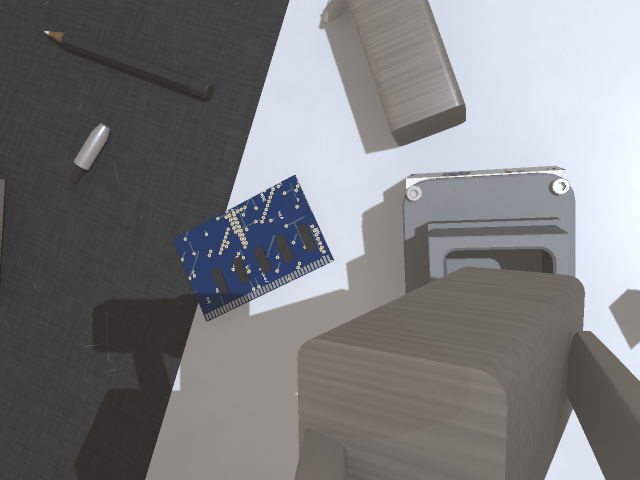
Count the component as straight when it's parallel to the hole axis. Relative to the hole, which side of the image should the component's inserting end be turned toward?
Left

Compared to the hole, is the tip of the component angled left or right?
Right.

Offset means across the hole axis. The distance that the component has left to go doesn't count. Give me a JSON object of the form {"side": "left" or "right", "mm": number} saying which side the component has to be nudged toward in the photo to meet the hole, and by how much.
{"side": "left", "mm": 2.7}

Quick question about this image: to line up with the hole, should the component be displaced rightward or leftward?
It should be displaced leftward.

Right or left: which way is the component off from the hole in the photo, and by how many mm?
Right, 2.7 mm

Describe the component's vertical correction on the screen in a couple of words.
Move it up

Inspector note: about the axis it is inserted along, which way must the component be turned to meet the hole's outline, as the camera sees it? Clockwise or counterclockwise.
counterclockwise

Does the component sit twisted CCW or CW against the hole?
It sits twisted 2.7° CW.
